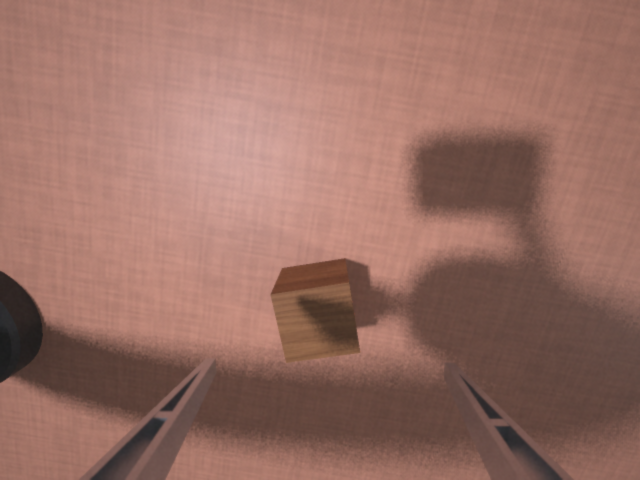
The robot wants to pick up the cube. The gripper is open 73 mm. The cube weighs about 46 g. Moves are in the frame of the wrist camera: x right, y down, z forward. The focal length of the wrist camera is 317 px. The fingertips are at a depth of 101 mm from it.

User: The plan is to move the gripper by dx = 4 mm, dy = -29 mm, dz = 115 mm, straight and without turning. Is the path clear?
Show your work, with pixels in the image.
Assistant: Path of the gripper's tip: (328, 367) to (329, 256)
Height above the table: 110 mm to -9 mm
After 111 mm, a finger hits the table at (271, 256).
Answer: No
